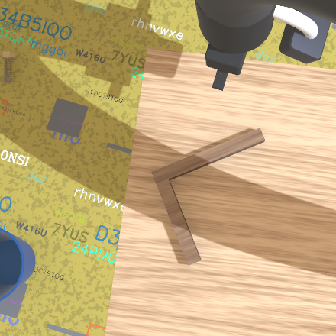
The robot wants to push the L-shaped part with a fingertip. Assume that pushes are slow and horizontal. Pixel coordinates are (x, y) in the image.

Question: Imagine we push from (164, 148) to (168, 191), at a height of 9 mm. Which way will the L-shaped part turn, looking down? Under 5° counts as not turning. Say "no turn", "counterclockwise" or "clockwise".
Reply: counterclockwise
